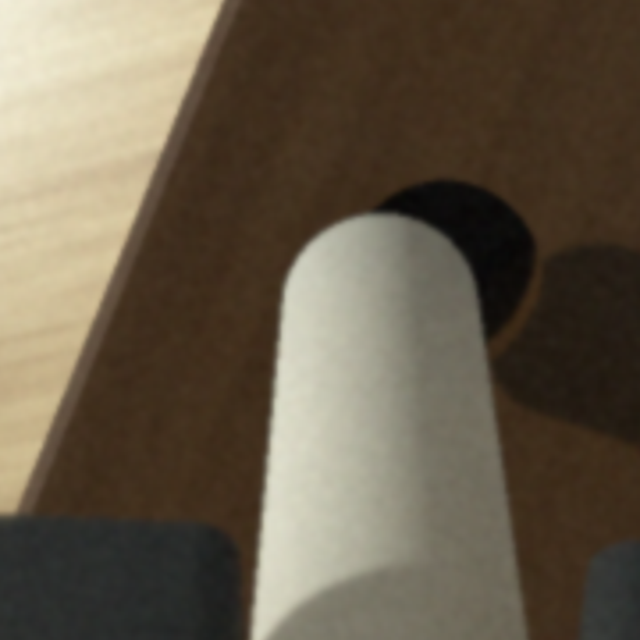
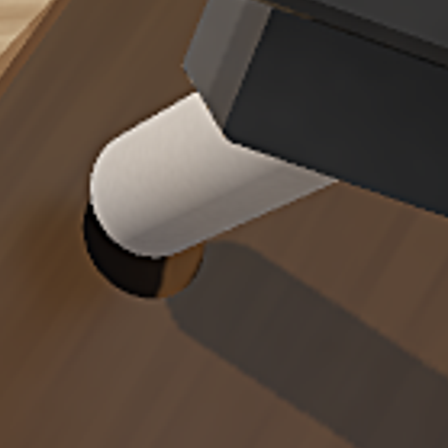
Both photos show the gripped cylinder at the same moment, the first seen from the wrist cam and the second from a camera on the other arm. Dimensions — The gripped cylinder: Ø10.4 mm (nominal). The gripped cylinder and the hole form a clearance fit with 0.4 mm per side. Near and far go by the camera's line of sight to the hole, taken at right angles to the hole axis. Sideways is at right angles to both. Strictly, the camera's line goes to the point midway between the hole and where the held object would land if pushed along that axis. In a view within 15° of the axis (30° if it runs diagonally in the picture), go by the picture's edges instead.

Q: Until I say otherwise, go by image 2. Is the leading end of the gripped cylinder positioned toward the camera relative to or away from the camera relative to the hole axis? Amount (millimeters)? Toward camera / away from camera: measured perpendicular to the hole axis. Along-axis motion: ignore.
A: Toward, 2.3 mm
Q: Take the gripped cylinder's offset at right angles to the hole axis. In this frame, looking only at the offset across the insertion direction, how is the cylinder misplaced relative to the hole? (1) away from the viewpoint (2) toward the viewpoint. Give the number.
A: 2
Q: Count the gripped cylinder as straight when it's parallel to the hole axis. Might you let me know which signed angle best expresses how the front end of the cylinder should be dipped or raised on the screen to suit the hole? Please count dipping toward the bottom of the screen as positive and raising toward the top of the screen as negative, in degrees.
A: +6°
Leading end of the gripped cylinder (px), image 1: [380, 308]
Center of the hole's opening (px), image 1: [442, 277]
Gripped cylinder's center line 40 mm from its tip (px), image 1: [388, 628]
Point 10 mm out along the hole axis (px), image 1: [442, 311]
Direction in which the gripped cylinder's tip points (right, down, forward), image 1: [0.08, -0.40, 0.91]
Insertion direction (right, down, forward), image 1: [0.12, -0.28, 0.95]
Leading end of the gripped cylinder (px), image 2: [150, 193]
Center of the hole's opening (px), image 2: [144, 236]
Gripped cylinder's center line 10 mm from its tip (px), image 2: [211, 162]
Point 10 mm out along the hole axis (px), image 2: [200, 192]
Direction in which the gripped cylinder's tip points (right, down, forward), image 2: [-0.27, 0.10, 0.96]
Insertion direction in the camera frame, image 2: [-0.27, 0.23, 0.94]
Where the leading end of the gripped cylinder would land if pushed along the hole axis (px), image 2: [107, 227]
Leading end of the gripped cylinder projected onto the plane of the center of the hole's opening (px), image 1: [383, 281]
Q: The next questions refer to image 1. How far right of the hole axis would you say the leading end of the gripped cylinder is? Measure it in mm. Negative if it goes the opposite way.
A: -3.3
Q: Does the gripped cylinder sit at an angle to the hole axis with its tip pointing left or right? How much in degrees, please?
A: Left, 2°
